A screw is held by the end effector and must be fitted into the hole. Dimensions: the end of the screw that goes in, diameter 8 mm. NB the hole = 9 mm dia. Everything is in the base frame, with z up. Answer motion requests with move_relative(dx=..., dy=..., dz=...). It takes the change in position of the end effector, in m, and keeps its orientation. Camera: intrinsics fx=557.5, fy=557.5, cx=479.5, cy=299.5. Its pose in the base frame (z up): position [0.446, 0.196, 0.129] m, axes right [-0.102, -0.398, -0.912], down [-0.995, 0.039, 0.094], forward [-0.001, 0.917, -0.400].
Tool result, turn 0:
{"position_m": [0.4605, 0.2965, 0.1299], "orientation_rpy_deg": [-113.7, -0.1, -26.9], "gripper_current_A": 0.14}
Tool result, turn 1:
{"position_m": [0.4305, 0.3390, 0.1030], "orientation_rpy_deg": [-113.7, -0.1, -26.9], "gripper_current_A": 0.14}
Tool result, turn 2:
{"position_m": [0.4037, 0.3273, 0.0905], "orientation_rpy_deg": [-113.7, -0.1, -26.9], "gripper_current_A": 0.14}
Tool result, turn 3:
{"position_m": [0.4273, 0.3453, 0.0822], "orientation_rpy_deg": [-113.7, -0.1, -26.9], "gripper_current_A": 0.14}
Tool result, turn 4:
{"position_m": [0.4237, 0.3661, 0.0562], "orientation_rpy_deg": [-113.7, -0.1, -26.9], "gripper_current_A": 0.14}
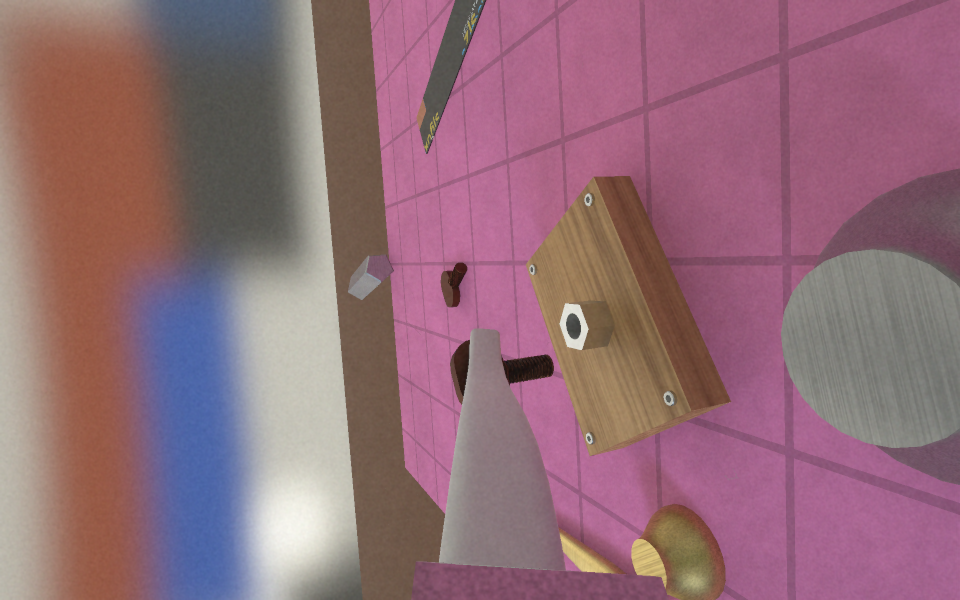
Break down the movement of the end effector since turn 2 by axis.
[0.0200, 0.0388, -0.0343]
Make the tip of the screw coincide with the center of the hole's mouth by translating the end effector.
move_relative(dx=0.0124, dy=-0.0045, dz=-0.0086)
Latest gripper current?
0.14 A
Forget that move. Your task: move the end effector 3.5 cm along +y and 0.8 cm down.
move_relative(dx=0.0000, dy=0.0350, dz=-0.0080)
